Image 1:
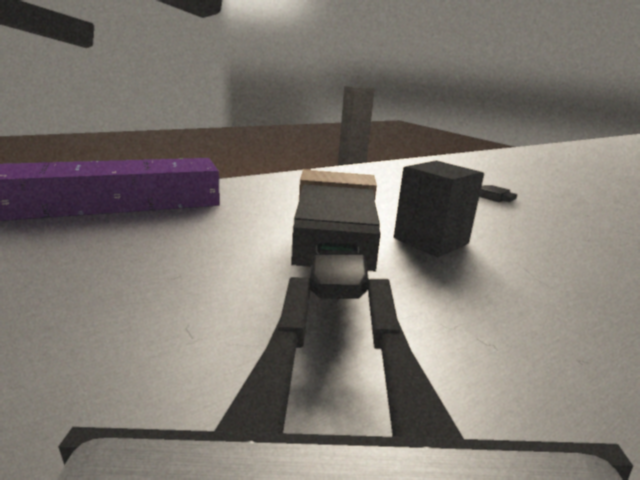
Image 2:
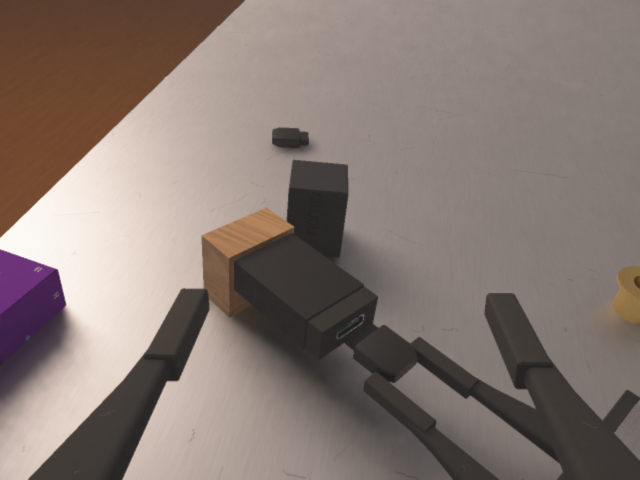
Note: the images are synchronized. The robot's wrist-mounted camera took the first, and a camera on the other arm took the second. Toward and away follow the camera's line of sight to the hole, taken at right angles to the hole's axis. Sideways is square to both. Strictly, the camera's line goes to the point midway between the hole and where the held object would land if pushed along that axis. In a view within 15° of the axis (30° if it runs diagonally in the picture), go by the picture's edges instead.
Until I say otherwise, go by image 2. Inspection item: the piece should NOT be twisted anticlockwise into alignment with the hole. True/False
True
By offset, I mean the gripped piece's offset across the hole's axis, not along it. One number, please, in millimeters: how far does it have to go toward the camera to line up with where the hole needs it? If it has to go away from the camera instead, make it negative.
+1.2 mm
